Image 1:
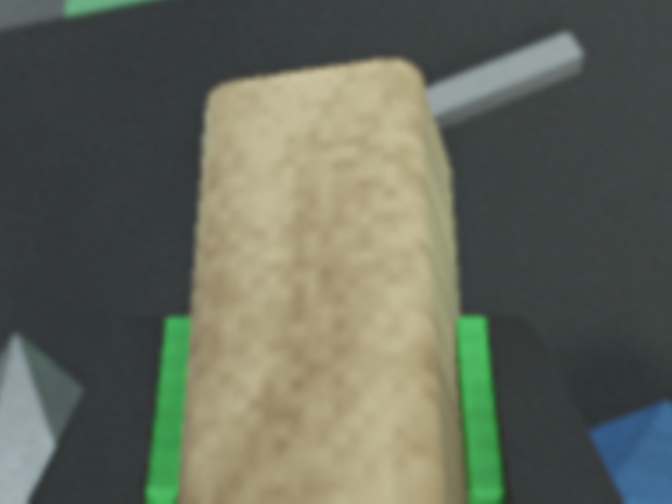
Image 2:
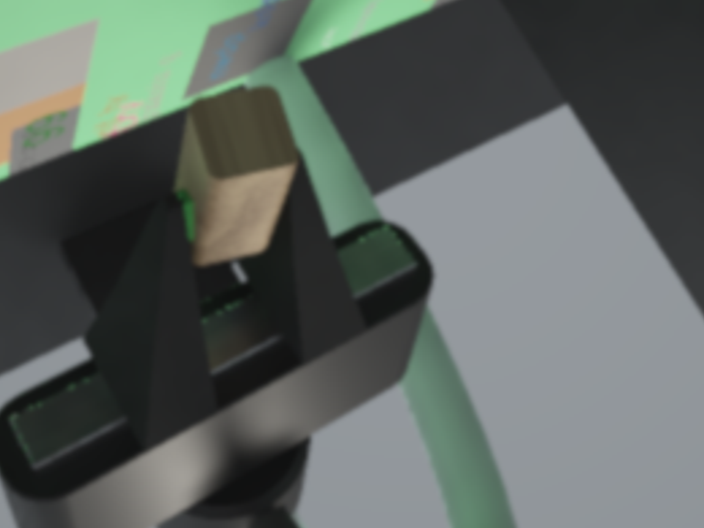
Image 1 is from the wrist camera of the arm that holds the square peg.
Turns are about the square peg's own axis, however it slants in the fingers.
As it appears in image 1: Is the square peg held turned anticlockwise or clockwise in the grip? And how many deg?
Anticlockwise, 13.2 degrees
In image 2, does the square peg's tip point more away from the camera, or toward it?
Toward
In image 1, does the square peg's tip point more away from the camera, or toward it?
Away
